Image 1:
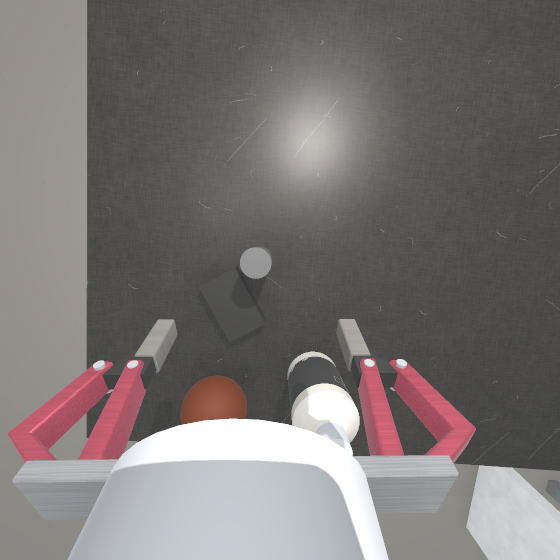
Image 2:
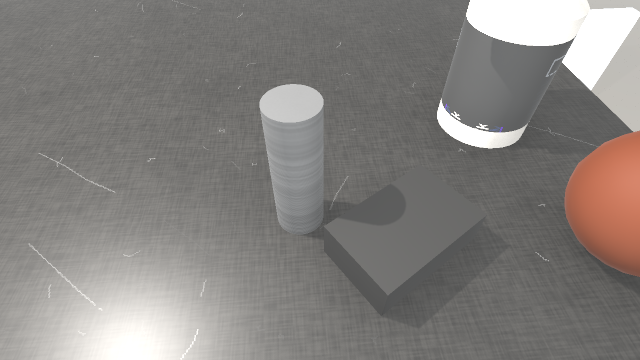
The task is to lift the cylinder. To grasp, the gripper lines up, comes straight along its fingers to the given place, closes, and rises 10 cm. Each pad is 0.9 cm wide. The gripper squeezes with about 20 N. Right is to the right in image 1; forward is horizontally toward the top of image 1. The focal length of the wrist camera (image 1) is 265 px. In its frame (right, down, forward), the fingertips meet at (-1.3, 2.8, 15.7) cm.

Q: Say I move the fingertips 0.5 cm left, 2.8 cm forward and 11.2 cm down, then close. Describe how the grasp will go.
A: It's held firmly, and lifts cleanly.

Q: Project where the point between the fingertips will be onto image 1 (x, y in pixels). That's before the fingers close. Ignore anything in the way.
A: (258, 265)

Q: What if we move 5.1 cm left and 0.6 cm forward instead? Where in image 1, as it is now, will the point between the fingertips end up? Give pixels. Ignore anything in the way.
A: (170, 317)

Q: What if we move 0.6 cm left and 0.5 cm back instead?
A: (247, 335)

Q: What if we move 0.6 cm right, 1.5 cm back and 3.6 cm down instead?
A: (268, 331)

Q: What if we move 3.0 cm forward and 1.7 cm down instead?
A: (258, 273)

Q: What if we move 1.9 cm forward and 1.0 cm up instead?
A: (255, 299)

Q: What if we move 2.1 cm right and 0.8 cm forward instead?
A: (292, 314)

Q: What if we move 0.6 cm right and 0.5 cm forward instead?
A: (267, 319)

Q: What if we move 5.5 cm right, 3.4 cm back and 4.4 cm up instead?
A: (373, 430)
